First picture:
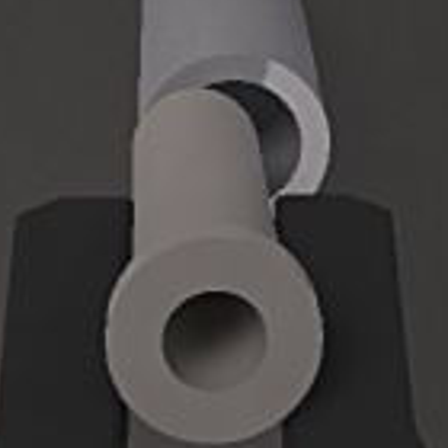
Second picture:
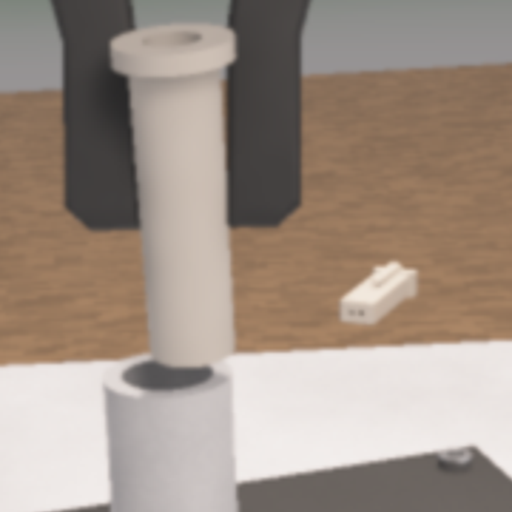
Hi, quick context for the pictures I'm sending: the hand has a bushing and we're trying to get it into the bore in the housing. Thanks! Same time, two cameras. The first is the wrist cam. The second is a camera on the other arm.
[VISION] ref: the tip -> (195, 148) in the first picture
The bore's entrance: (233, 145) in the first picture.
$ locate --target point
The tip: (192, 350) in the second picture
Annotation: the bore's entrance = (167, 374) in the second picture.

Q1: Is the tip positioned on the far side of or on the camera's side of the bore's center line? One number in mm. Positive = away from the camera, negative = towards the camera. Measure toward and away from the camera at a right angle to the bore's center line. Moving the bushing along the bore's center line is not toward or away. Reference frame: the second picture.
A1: -1.0

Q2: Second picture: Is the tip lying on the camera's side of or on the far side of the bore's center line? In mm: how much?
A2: 1.0 mm to the camera's side

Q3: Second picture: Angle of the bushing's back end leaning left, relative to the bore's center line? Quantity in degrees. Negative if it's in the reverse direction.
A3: 1

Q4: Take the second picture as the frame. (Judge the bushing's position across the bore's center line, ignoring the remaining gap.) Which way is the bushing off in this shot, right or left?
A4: It's off to the right.

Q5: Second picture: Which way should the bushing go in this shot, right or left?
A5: It should go left.

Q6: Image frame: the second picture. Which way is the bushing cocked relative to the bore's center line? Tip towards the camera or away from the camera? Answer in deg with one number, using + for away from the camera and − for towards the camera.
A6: 3

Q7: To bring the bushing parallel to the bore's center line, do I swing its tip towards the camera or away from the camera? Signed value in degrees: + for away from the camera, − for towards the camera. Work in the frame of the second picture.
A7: -3
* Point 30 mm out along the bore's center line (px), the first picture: (251, 342)
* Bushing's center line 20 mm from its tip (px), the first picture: (206, 258)
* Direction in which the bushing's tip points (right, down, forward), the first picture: [-0.07, -0.14, 0.99]
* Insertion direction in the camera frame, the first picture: [-0.05, -0.18, 0.98]
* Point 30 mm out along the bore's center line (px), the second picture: (153, 82)
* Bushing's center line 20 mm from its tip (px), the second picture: (180, 160)
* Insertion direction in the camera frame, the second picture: [0.06, 0.89, 0.46]
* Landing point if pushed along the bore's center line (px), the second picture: (193, 376)
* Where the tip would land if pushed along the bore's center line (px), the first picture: (194, 134)

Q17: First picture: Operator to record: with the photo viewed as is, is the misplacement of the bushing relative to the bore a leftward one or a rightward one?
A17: Leftward

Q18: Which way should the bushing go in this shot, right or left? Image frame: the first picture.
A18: It should go right.
